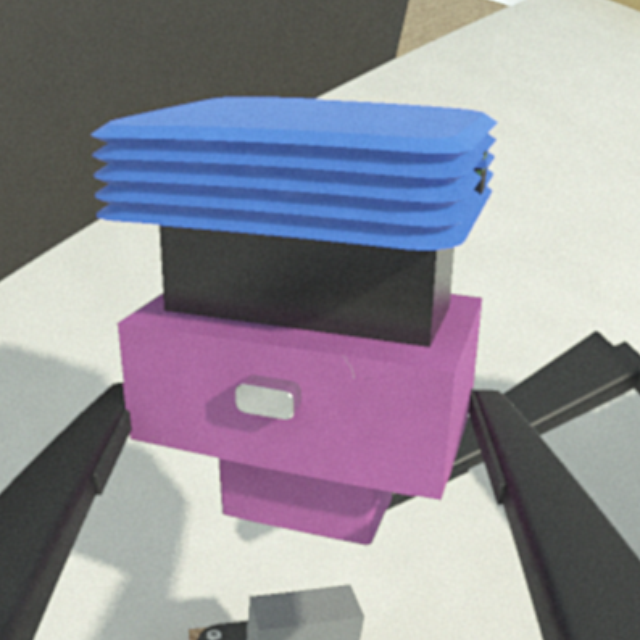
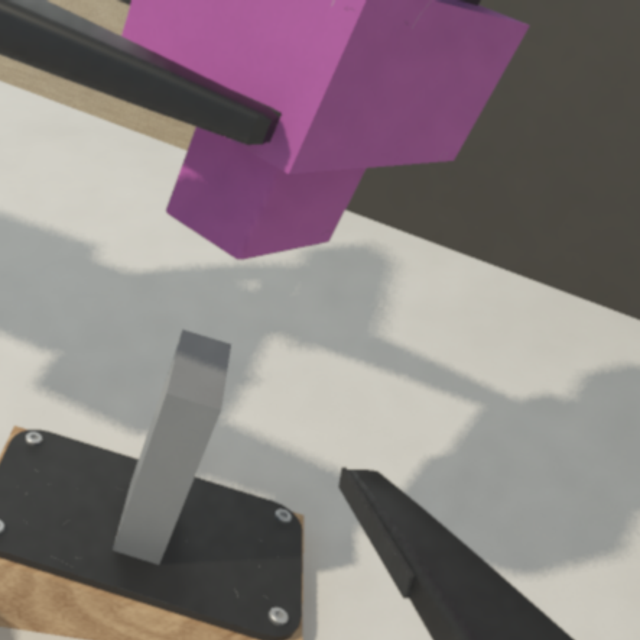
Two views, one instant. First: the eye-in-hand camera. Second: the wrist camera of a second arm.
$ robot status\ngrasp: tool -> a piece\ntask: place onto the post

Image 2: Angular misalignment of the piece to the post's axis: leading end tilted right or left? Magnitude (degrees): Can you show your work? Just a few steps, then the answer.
Leading end at [250, 227]
30 mm back along its center line: [324, 56]
If it were straight, that would be at [313, 55]
The difference has a component of 11.3 px right
At about 6.32 px/mm, that's 11.3 / 6.32 = 1.8 mm
Its rear end leans asin(1.8 / 30) = 3° that way, so its leading end points left
=> left, 3°

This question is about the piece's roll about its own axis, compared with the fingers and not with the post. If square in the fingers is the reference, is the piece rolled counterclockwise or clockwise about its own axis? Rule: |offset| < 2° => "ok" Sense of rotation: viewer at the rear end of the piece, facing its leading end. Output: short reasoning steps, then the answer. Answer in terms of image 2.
Across its leading end, its midline runs from [214, 205] to [288, 251]
Square in the fingers, that would run from [207, 207] to [294, 249]
So it's rolled about 17° clockwise
=> clockwise

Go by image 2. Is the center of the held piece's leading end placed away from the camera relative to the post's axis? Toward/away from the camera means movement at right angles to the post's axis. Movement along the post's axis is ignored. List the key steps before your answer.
Image 2: leading end at [250, 227], post at [200, 367]
Image 1: leading end at [307, 506], post at [306, 606]
Let g be the gap along the axis, d the offset away from image 2's camera, and s the offset to the right in image 2
s ≈ -0.3 mm
In image 2 it looks 26.6 mm out along the axis: 0.84 g + 0.54 d = 26.6
In image 1 it looks -2.2 mm across the axis (right is positive): -0.97 d - 0.26 s = -2.2
Solving: g = 30.2 mm, d = 2.3 mm
=> yes

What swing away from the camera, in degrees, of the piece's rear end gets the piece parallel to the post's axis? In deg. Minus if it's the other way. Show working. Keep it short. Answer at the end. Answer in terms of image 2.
If it were straight, the piece would be seen about 67° from end-on
It's seen about 72° from end-on
Its rear end leans 72 - 67 = 5° away from the camera, so its leading end points toward the camera
=> -5

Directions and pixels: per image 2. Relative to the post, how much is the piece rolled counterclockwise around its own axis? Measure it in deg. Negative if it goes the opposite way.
-34

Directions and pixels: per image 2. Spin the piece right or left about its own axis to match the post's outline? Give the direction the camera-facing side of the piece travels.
right

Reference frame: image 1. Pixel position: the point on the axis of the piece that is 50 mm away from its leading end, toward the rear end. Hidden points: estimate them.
[308, 271]

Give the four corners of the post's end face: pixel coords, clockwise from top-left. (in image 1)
[249, 596], [350, 583], [364, 616], [259, 630]

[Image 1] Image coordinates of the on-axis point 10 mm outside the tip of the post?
[310, 575]

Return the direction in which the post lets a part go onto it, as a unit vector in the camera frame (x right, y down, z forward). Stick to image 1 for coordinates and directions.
[-0.11, 0.88, 0.45]

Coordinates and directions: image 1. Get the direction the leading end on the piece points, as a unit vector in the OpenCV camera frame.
[-0.02, 0.91, 0.42]

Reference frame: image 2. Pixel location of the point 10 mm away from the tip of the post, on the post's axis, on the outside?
[215, 326]

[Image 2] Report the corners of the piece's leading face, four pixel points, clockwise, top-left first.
[161, 211], [259, 199], [331, 242], [238, 262]

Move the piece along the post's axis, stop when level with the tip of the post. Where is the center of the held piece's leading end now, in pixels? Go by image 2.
[201, 361]

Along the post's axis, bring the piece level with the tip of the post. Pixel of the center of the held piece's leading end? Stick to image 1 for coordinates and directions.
[296, 608]
